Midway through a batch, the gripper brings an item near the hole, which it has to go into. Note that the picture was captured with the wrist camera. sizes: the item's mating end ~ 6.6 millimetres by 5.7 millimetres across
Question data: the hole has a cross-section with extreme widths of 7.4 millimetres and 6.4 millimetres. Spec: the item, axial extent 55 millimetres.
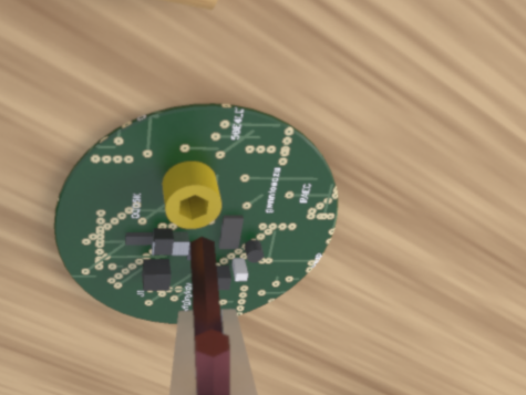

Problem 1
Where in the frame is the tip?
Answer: (202, 246)

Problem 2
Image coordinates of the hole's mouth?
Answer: (193, 207)

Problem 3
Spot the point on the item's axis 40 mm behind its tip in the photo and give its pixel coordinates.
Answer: (210, 372)

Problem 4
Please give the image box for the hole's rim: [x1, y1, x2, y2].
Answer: [178, 195, 208, 219]

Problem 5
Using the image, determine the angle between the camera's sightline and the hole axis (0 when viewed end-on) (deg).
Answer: 40 deg

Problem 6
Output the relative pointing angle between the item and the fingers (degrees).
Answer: 0 deg

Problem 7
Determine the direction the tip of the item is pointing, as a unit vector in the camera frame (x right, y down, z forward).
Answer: [-0.02, -0.52, 0.86]

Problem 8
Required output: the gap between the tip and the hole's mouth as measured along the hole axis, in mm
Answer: 1.7 mm

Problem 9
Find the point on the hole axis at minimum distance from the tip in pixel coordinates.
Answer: (194, 212)

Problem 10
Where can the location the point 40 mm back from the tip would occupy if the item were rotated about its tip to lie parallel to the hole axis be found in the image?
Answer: (227, 388)

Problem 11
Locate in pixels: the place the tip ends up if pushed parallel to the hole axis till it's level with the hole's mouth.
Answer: (201, 241)

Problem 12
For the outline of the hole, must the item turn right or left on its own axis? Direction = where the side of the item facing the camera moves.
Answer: right

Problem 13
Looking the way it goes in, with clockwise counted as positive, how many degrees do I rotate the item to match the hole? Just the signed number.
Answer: +7

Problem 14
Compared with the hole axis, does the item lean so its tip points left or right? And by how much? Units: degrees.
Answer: right, 4 deg

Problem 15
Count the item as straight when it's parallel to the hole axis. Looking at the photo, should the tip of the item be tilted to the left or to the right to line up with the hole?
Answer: To the left.

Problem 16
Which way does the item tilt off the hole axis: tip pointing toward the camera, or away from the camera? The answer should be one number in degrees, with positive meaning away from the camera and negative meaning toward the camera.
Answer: 7

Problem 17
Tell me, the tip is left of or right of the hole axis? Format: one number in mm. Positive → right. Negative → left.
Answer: 0.3

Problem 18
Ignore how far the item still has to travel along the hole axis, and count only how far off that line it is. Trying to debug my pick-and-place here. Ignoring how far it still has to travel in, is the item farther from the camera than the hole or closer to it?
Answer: Farther

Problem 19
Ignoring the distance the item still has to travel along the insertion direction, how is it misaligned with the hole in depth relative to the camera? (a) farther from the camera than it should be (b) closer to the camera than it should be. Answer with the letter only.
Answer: a
